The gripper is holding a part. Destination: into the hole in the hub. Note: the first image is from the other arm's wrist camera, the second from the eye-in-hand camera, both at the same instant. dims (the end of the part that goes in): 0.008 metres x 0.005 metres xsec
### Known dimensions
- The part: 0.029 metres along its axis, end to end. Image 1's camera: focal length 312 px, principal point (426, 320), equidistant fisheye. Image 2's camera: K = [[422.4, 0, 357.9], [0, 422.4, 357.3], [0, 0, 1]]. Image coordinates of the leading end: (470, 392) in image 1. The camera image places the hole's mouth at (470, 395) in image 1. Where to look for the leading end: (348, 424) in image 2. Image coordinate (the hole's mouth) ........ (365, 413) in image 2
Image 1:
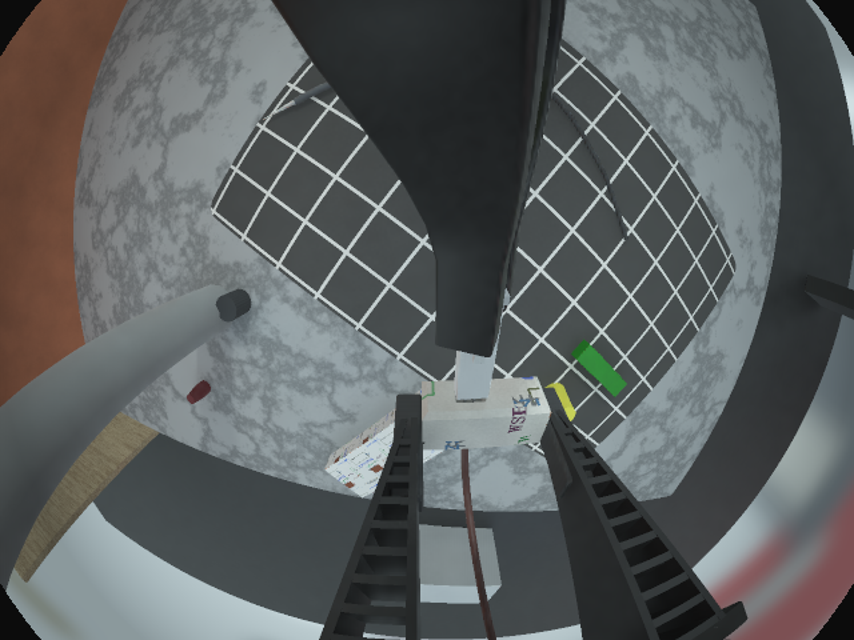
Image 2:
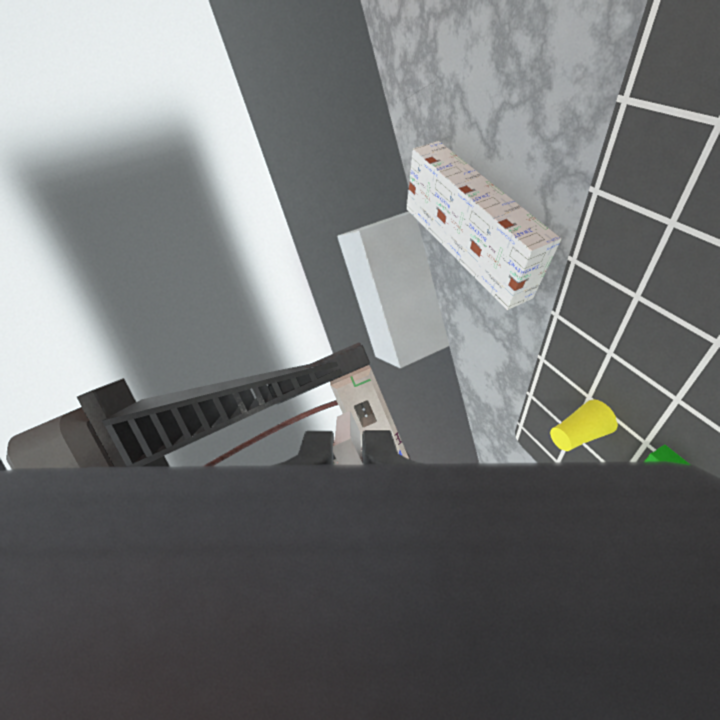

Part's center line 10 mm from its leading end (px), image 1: (474, 362)
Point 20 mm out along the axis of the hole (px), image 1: (476, 336)
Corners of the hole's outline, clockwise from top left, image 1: (454, 388), (483, 387), (486, 401), (455, 403)
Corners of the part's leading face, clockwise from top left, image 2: (335, 416), (350, 410), (360, 432), (346, 438)
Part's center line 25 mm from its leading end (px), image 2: (348, 453)
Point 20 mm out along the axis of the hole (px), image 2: (371, 432)
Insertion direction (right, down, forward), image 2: [-0.07, -0.14, 0.99]
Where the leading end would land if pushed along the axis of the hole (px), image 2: (347, 417)
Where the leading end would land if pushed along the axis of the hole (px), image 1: (468, 412)
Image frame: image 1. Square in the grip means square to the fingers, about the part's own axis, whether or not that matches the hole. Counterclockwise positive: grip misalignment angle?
+24°
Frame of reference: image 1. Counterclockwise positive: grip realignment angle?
-24°
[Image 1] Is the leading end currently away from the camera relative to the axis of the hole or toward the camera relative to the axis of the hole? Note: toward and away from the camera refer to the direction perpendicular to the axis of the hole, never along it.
Toward
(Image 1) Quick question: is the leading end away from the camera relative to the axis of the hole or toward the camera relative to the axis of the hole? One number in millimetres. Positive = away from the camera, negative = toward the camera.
-6.3
